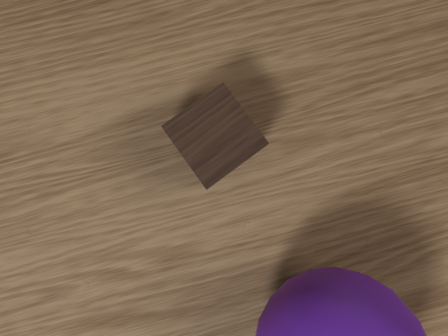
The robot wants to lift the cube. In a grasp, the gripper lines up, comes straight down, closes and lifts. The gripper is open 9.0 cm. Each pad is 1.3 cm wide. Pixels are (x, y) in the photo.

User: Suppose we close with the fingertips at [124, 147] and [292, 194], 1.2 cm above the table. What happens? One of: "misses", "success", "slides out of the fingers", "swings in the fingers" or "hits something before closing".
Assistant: slides out of the fingers
